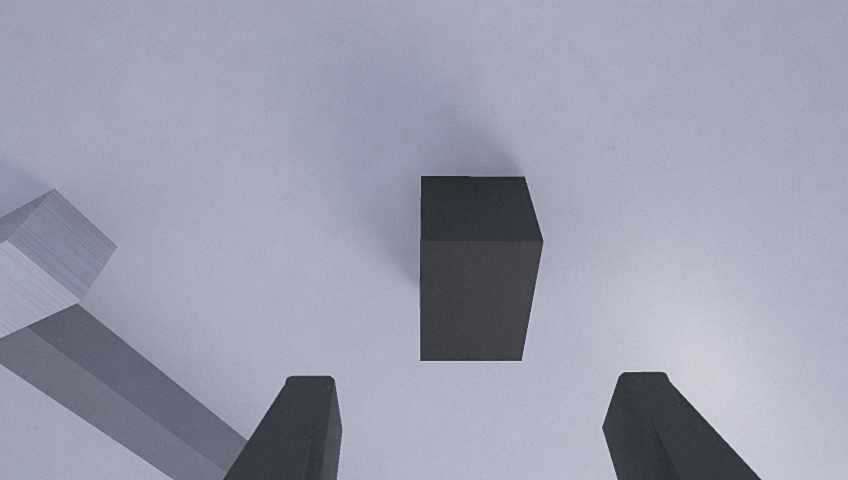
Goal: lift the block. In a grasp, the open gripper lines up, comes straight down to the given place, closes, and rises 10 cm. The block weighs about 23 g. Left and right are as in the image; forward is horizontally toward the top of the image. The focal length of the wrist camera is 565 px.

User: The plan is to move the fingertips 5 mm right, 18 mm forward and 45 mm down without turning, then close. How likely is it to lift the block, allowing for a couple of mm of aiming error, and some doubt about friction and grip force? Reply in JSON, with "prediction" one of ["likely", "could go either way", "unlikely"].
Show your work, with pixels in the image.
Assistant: Open fingertips: (375, 188) and (594, 186)
Their height above the table: 10 mm
Way in: clear.
The fingers overlap it by 16 mm from their tips.
Width at the pads: 25 mm
Once gripped, the pads press on it head-on.
Weight: about 23 g
Center of mass: (472, 269), 18 mm horizontally from the middle of where it's gripped
The pads can hold that.
Answer: {"prediction": "likely"}

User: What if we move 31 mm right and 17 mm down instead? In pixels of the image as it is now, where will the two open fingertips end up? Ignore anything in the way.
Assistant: (496, 333) and (734, 331)

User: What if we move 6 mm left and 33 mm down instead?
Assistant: (330, 283) and (546, 281)

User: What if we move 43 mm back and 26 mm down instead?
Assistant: (364, 419) and (551, 417)

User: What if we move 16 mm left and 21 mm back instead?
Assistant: (269, 466) and (510, 463)

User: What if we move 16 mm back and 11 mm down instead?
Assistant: (351, 408) and (580, 405)

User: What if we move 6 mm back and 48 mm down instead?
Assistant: (361, 262) and (554, 260)

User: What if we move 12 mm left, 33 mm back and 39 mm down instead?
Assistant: (323, 357) and (505, 355)
